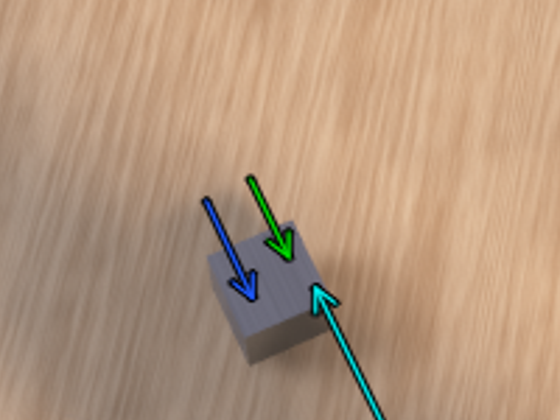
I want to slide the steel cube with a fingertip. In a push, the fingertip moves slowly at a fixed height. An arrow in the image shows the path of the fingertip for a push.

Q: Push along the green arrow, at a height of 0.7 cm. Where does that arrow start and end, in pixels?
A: From [250, 178] to [288, 256]

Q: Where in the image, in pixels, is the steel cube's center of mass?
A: [270, 293]

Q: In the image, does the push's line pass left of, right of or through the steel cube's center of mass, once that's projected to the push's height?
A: Right of it

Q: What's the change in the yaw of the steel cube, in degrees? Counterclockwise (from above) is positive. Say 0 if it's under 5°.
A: -28
